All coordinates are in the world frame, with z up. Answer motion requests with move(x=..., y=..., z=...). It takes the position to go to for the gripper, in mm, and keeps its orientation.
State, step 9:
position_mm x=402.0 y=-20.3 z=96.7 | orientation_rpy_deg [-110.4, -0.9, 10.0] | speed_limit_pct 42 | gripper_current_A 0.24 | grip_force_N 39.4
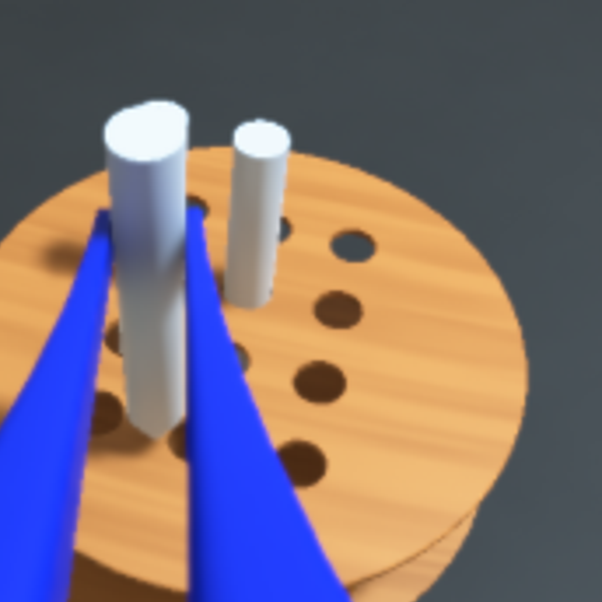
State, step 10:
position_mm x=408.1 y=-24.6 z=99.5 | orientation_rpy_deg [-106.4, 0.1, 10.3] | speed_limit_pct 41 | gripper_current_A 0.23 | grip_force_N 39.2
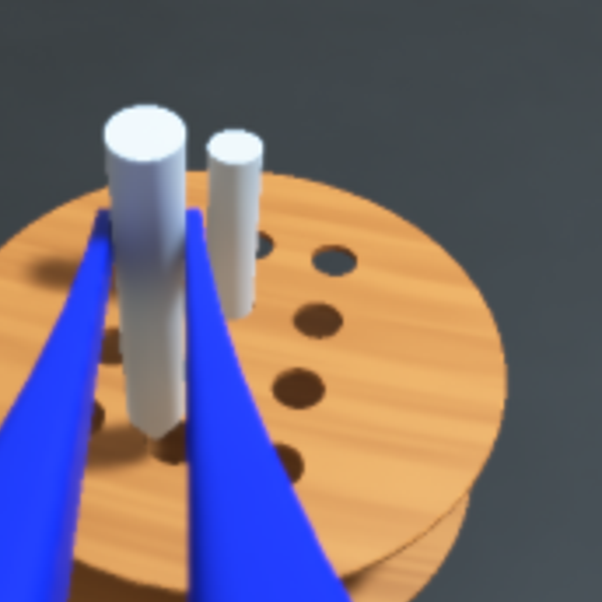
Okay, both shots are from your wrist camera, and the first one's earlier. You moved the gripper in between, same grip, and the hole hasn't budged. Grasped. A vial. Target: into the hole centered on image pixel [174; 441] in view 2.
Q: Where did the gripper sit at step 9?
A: x=402.0 y=-20.3 z=96.7
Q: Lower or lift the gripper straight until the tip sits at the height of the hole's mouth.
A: move(x=408.1, y=-24.6, z=96.4)
